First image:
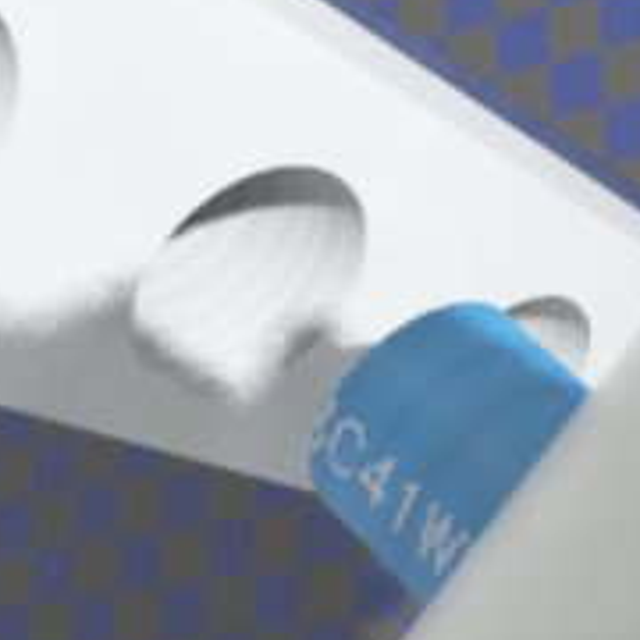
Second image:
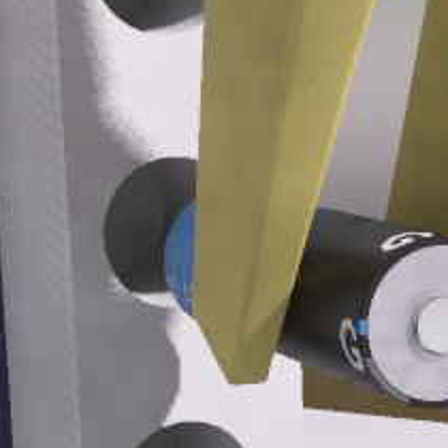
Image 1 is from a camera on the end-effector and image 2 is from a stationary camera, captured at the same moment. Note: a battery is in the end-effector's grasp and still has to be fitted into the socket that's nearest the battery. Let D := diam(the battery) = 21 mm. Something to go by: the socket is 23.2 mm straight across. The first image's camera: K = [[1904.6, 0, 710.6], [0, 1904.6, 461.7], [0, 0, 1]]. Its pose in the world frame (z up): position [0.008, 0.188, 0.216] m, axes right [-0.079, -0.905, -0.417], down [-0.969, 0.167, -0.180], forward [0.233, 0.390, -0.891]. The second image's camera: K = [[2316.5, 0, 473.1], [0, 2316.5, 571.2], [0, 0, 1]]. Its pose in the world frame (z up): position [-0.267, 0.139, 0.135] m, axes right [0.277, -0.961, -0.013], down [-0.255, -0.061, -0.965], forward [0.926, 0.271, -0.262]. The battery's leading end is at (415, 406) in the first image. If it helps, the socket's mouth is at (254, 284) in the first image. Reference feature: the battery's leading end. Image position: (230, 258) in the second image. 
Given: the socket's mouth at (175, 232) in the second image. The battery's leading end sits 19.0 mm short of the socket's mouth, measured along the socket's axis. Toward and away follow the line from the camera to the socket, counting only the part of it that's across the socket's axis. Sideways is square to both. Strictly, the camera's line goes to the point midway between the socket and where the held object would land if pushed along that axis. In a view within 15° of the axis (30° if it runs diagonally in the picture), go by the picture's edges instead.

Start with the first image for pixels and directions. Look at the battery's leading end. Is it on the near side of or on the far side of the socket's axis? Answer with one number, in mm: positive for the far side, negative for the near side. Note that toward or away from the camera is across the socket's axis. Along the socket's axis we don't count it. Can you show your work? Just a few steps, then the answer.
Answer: The first image: tip at (415, 406), socket at (254, 284)
The second image: tip at (230, 258), socket at (175, 232)
Let g be the gap along the axis, d the offset away from the first image's camera, and s the offset downward in the first image
s ≈ -1.8 mm
In the first image it looks 15.7 mm out along the axis: 0.77 g + 0.63 d = 15.7
In the second image it looks 1.4 mm across the axis (down is positive): 1.0 d + 0.09 s = 1.4
Solving: g = 19.1 mm, d = 1.6 mm
Answer: 1.6
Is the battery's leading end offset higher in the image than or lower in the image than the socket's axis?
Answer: higher
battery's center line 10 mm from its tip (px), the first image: (493, 481)
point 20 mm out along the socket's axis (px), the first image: (399, 422)
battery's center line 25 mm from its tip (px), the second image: (295, 279)
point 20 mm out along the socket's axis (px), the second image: (223, 246)
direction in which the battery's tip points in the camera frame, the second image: [-0.45, -0.23, 0.86]
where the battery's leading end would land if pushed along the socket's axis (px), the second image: (184, 245)
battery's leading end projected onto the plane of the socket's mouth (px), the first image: (278, 277)
